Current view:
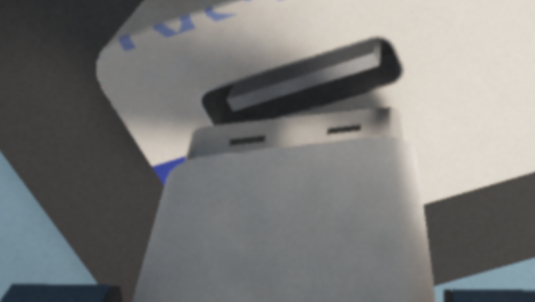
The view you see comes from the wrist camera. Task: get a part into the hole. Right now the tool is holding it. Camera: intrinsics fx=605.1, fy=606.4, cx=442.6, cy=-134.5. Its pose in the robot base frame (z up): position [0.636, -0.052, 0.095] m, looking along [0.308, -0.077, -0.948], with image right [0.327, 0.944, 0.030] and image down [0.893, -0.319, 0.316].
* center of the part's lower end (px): (299, 133)
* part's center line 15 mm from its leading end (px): (292, 241)
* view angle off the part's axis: 49°
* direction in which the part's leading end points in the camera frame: [-0.16, -0.43, 0.89]
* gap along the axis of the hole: 0.32 cm
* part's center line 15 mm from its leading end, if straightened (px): (274, 230)
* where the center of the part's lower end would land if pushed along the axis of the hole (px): (304, 116)
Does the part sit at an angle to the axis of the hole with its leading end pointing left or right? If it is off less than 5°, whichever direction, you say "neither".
left
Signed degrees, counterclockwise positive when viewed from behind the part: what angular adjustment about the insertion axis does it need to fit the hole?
+20
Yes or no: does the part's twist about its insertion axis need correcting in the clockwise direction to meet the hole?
No
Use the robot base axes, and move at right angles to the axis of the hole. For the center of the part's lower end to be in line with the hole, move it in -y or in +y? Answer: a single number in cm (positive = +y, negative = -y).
0.17
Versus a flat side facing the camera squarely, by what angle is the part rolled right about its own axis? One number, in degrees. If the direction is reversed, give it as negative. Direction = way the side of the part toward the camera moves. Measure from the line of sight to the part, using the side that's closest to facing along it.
-7
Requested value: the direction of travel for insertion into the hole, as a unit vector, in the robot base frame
[0.00, 0.00, -1.00]
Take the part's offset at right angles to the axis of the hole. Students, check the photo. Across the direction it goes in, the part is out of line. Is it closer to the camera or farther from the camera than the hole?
Farther
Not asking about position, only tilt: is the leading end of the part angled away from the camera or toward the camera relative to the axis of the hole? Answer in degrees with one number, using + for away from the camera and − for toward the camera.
-5
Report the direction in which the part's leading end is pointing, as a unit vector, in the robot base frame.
[-0.16, -0.08, -0.98]
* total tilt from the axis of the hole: 10°
